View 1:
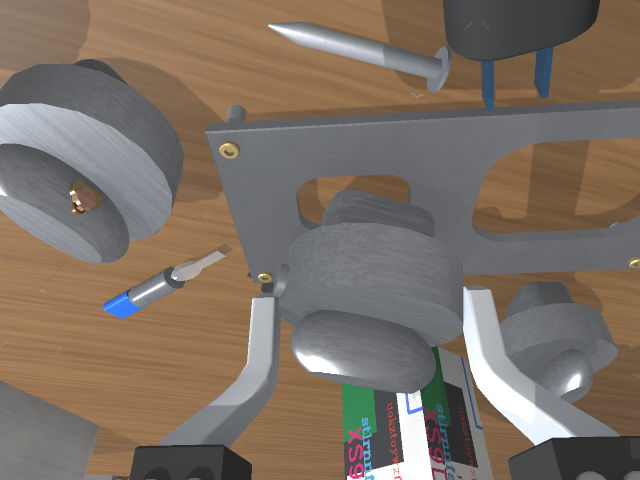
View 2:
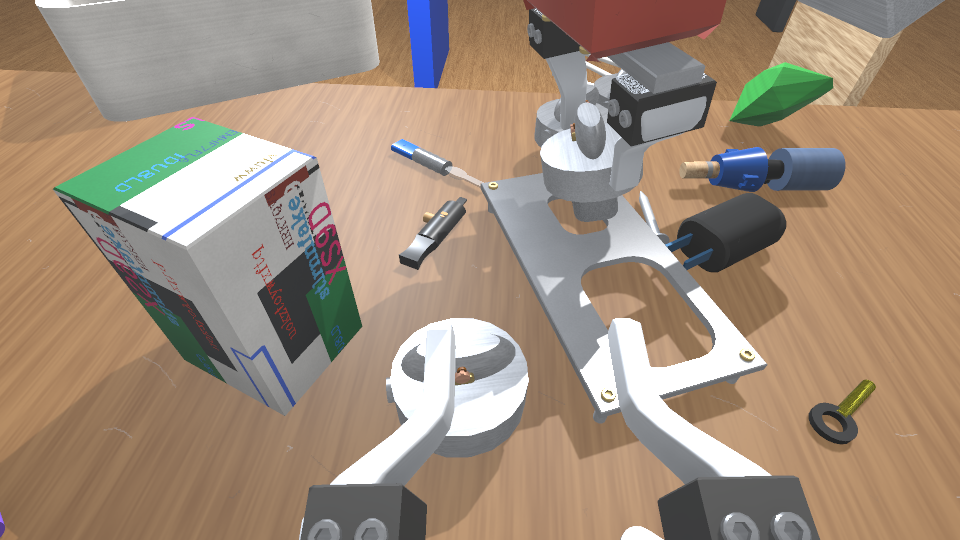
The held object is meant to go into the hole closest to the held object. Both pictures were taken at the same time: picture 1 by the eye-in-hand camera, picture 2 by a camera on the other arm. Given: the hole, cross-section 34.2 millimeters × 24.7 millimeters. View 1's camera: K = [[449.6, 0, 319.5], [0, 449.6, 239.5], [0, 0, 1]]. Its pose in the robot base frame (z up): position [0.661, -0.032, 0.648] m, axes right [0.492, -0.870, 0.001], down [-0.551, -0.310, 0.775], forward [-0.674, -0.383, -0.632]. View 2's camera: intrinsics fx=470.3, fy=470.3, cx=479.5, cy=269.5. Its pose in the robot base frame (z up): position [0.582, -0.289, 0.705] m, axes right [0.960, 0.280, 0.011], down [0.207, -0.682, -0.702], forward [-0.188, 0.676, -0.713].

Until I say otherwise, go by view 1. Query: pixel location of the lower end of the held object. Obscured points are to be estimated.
[377, 216]
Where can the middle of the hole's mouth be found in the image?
[353, 205]
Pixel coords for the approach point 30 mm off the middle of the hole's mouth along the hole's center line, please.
[358, 288]
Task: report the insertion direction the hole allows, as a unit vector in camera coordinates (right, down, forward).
[0.00, -0.78, 0.63]
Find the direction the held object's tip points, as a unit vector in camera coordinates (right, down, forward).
[0.14, -0.87, 0.47]
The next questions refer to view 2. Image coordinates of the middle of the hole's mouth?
[577, 211]
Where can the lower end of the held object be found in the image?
[593, 204]
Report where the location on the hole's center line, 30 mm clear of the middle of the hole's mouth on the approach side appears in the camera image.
[587, 161]
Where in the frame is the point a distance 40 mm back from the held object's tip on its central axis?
[589, 128]
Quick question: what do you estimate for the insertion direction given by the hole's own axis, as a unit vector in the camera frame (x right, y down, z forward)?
[-0.01, 0.70, 0.71]
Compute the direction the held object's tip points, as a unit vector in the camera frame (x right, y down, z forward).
[0.20, 0.75, 0.63]
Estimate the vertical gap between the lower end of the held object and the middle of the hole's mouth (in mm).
9 mm
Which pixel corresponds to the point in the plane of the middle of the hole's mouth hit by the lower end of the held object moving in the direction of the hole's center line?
[590, 217]
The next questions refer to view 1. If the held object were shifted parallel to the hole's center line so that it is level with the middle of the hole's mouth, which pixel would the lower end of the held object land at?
[375, 194]
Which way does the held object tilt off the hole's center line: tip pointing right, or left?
right
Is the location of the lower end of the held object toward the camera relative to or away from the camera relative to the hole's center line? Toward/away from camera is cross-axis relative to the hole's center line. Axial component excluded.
toward
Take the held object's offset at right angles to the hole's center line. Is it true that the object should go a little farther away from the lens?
Yes
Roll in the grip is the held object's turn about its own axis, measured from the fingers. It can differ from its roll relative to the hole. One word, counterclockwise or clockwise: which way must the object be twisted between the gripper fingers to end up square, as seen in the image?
counterclockwise
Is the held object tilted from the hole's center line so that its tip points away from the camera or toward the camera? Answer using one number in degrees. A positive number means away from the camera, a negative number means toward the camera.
-9.4
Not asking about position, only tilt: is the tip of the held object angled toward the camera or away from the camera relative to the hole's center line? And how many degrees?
toward, 9.4 degrees
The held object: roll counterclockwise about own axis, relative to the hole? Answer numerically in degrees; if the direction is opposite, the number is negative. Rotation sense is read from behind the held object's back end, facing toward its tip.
-19.5
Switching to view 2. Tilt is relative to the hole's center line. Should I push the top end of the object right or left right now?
Right
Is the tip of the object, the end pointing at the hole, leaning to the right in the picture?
Yes
